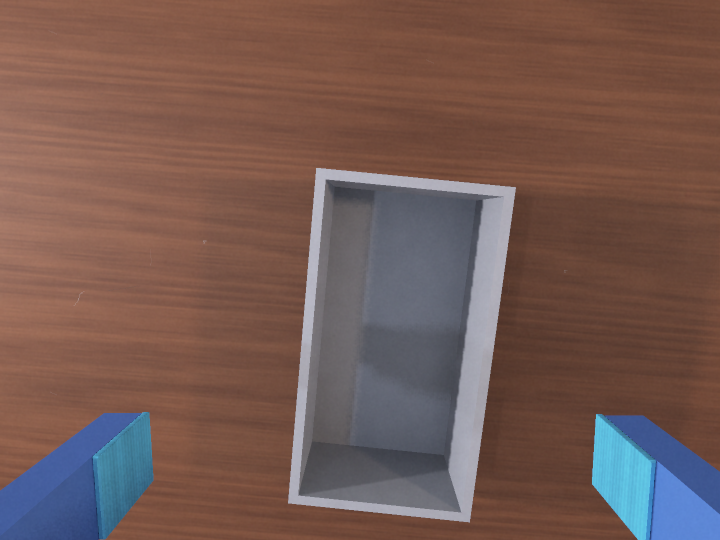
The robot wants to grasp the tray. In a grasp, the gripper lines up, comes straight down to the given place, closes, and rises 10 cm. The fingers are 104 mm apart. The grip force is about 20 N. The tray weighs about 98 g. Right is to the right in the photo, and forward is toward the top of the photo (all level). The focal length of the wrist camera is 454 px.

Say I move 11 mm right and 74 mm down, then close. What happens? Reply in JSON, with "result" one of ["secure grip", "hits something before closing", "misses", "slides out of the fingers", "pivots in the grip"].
{"result": "misses"}

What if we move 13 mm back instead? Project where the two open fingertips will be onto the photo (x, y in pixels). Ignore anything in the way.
[155, 498] and [589, 502]

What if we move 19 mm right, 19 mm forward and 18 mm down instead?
[251, 347] and [637, 348]
